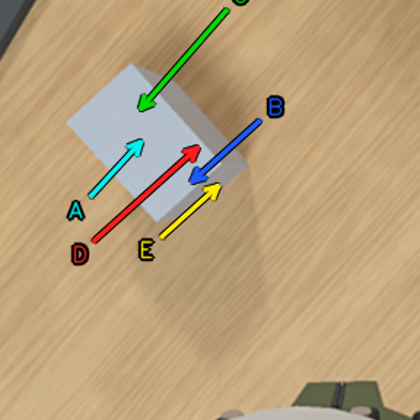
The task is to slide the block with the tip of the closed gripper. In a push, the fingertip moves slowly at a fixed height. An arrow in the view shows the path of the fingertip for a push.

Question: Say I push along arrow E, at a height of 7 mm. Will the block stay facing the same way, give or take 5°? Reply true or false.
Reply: false
